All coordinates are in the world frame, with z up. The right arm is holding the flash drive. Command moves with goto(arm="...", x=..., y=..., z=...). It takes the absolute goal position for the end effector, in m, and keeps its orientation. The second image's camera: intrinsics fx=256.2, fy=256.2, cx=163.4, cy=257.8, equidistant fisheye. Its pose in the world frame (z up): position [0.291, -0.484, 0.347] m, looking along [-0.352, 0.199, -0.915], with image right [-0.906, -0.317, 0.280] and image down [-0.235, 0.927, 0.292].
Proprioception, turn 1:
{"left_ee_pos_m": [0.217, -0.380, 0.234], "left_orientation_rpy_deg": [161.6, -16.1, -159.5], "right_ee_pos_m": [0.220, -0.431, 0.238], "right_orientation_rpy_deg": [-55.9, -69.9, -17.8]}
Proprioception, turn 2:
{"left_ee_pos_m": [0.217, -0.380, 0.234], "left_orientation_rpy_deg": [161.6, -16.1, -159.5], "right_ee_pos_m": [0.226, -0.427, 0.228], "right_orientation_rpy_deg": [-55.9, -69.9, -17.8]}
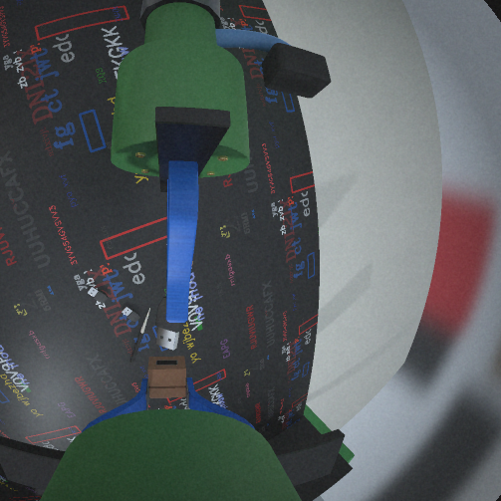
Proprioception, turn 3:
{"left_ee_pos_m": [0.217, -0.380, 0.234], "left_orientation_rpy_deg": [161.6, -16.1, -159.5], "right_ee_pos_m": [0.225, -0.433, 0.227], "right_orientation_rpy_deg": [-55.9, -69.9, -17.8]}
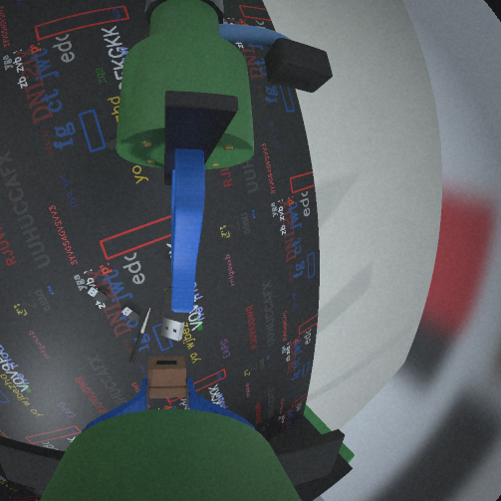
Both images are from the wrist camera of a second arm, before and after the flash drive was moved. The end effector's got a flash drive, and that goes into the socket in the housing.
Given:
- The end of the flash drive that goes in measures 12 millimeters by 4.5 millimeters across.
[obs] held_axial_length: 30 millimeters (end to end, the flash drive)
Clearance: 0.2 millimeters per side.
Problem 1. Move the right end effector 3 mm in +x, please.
goto(arm="right", x=0.228, y=-0.433, z=0.227)
